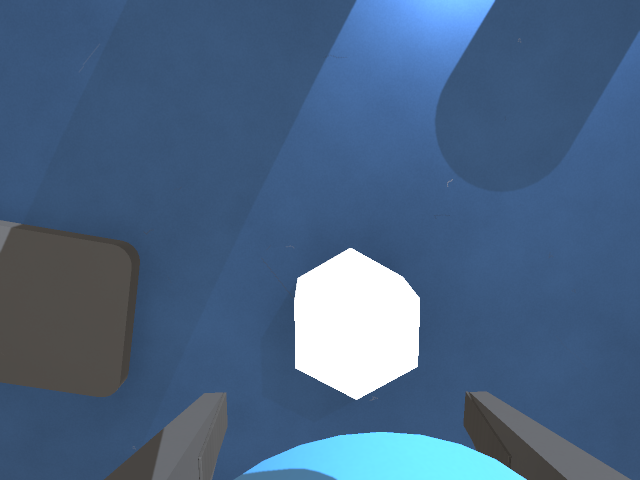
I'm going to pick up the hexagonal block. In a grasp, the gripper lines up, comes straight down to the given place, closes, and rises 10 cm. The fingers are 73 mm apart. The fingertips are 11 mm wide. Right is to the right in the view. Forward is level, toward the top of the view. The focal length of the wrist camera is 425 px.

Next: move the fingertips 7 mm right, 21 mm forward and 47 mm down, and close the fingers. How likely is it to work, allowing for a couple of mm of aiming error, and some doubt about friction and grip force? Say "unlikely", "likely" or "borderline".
likely
